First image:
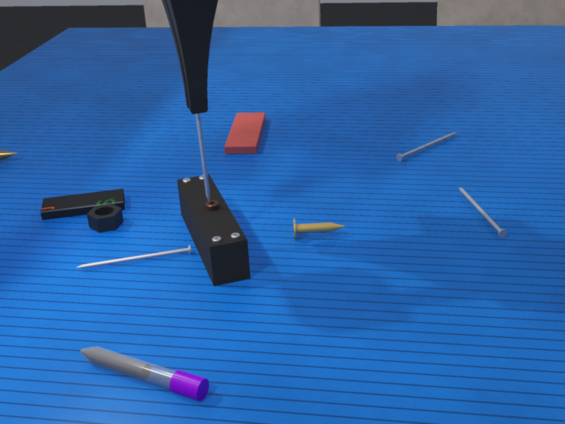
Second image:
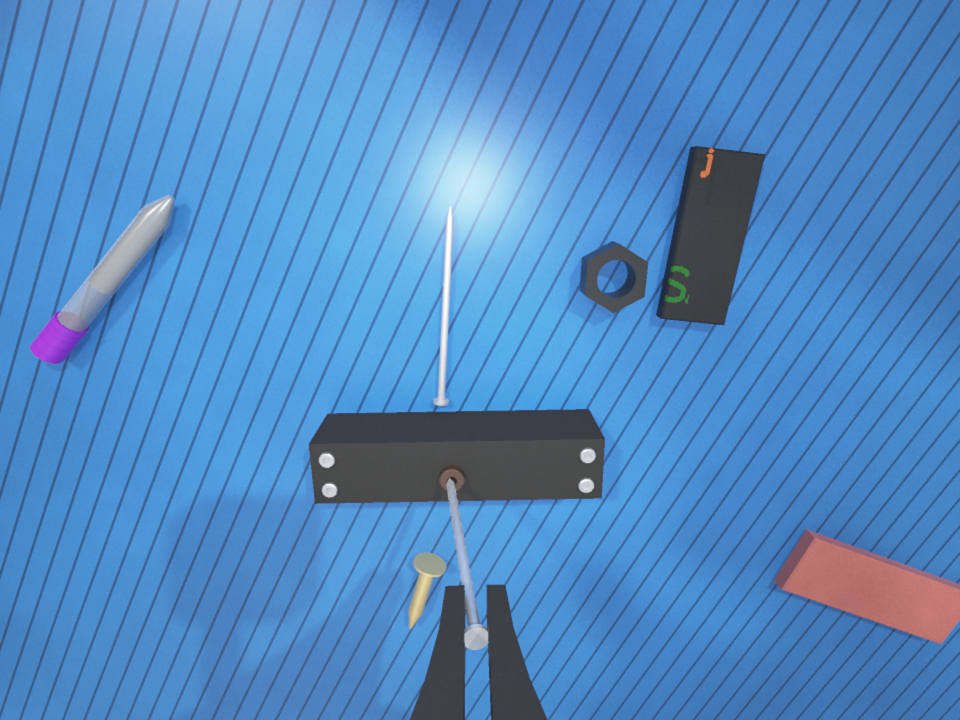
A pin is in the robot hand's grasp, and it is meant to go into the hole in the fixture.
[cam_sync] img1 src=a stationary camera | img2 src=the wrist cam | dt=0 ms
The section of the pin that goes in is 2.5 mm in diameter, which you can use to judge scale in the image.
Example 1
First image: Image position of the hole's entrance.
(211, 202)

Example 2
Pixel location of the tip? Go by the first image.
(209, 201)

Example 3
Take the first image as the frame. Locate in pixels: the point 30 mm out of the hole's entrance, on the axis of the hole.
(207, 156)

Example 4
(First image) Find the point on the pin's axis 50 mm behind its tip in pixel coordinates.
(198, 119)

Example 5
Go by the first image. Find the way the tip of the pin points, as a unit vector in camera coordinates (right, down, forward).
[0.09, 0.93, 0.36]

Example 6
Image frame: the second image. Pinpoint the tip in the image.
(449, 478)

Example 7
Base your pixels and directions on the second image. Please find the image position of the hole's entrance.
(451, 481)

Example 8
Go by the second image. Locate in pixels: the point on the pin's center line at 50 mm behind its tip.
(467, 583)

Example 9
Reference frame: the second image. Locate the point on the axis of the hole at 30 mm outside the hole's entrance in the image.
(448, 537)

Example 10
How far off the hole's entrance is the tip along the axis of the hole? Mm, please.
1.4 mm

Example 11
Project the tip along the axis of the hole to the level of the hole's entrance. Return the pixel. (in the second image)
(449, 476)

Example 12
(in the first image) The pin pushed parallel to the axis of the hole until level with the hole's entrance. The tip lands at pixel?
(209, 203)

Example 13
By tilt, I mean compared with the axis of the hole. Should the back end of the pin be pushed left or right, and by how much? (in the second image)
Left, 6°

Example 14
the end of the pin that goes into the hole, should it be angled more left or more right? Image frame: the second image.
right

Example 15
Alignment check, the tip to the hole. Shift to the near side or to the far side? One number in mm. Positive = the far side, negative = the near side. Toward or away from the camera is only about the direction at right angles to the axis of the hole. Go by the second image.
1.8

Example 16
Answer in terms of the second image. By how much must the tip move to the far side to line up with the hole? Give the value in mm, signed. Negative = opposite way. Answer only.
1.8

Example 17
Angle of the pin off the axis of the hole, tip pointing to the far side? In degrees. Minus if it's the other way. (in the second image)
1

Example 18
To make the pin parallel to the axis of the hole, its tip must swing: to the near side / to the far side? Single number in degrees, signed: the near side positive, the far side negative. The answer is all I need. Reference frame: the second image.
1

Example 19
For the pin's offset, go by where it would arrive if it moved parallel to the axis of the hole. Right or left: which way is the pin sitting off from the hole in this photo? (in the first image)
left

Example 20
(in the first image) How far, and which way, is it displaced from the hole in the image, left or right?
1.7 mm left
